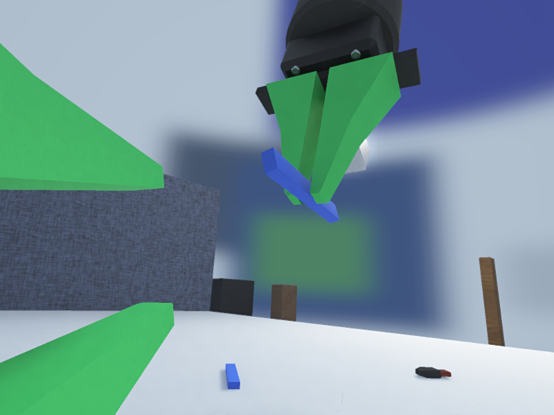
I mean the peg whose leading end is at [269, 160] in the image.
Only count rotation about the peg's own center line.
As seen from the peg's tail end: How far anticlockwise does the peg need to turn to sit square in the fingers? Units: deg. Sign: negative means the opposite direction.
19
